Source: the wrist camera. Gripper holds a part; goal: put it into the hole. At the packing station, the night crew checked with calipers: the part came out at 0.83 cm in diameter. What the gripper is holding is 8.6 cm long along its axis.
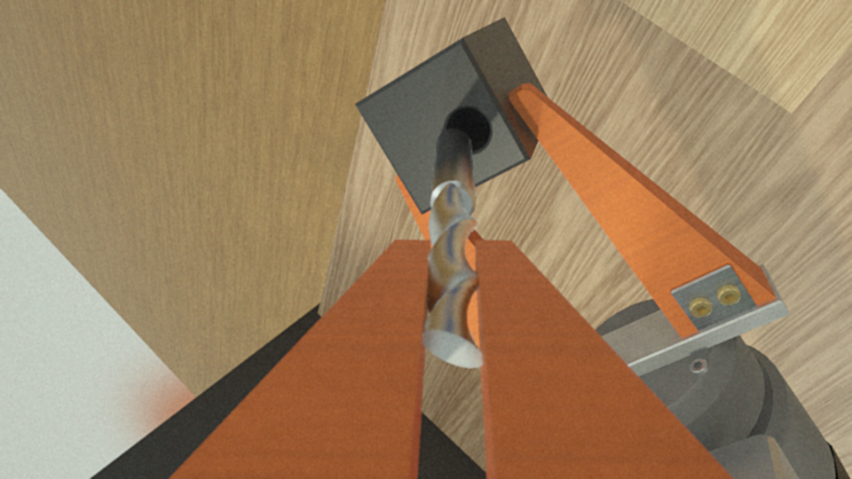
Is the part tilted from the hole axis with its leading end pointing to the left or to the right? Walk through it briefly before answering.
Leading end at (453, 145)
50 mm back along its center line: (453, 227)
If it were straight, that would be at (389, 217)
The difference has a component of 62.1 px to the right
At about 5.85 px/mm, that's 62.1 / 5.85 = 10.6 mm
Its rear end leans asin(10.6 / 50) = 12° that way, so its leading end points to the left
=> left
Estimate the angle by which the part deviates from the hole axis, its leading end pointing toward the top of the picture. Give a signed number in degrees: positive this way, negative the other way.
1
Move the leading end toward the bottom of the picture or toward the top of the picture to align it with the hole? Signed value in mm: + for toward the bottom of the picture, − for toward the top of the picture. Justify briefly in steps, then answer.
Leading end at (453, 145), hole at (467, 130)
Gap along the axis ≈ 2.1 mm
Pushed straight in, it lands at (455, 143)
Its miss has a component of 12.9 px toward the bottom of the picture
Scale that way ≈ 4.18 px/mm
Offset = 12.9 / 4.18 = 3.1 mm
=> -3.1
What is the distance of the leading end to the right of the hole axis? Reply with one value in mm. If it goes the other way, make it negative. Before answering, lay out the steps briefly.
Leading end at (453, 145), hole at (467, 130)
Gap along the axis ≈ 2.1 mm
Pushed straight in, it lands at (455, 143)
Its miss has a component of 12.0 px to the left
Scale that way ≈ 4.18 px/mm
Offset = 12.0 / 4.18 = 2.9 mm
=> -2.9
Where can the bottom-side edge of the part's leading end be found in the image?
(453, 158)
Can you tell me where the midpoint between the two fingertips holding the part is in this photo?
(453, 251)
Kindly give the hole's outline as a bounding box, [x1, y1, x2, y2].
[445, 108, 489, 152]
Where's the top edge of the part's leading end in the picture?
(453, 131)
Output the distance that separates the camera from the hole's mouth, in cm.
16.0 cm
